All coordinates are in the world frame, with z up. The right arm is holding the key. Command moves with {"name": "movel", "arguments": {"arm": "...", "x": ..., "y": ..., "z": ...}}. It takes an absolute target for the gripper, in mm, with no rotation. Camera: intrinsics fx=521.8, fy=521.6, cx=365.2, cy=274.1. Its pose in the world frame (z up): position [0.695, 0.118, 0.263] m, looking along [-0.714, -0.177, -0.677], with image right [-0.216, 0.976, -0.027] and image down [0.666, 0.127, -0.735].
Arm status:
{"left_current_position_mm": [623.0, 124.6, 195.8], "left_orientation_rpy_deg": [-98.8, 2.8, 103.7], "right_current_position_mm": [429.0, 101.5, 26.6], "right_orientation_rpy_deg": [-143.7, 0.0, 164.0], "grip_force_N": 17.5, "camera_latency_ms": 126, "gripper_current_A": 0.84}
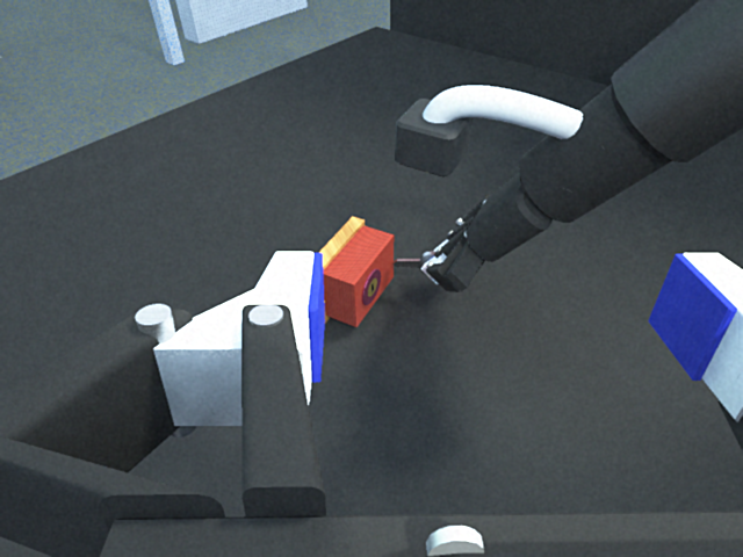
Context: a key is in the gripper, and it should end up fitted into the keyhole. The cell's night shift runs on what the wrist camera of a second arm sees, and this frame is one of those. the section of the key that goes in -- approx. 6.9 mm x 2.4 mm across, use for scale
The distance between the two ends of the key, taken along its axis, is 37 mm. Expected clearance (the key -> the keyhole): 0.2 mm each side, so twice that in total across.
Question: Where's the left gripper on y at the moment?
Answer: 124.6 mm
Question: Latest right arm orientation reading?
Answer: [-143.7, 0.0, 164.0]
